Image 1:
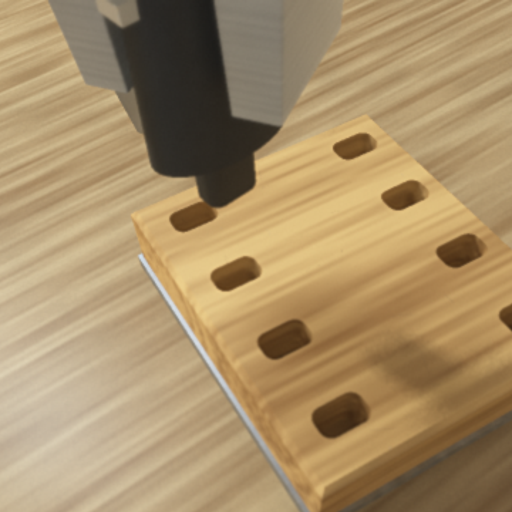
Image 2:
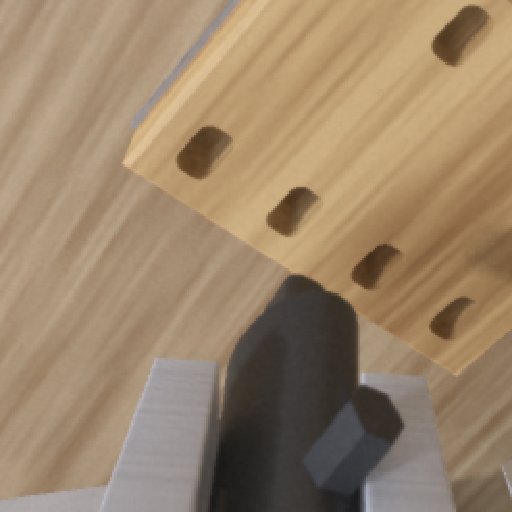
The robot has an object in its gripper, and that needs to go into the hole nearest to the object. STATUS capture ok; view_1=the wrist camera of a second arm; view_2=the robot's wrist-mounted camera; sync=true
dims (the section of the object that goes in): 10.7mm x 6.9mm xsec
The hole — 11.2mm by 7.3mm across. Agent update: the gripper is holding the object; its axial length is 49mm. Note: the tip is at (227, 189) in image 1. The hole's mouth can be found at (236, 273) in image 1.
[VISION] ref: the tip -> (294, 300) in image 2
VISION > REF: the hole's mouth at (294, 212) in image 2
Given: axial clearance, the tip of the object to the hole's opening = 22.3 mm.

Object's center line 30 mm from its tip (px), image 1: (202, 8)
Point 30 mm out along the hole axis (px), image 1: (223, 153)
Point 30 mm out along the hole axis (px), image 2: (293, 339)
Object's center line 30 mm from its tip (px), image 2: (282, 489)
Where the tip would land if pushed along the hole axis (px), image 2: (295, 212)
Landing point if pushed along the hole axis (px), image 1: (236, 273)
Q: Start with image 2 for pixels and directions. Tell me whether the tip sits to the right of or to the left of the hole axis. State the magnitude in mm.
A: Right, 0.1 mm
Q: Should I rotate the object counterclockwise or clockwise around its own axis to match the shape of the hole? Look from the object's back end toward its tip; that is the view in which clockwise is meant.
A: Clockwise
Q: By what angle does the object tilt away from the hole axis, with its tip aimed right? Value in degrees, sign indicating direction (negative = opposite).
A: 2.1
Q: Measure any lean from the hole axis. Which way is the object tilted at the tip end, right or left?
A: Right
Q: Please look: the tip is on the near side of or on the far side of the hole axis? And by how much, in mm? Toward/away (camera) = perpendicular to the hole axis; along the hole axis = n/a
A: Near side, 0.1 mm
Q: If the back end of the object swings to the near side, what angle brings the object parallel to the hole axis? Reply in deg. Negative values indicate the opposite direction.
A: -0.2
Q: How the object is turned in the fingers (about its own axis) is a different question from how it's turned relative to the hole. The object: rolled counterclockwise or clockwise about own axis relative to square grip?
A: Clockwise
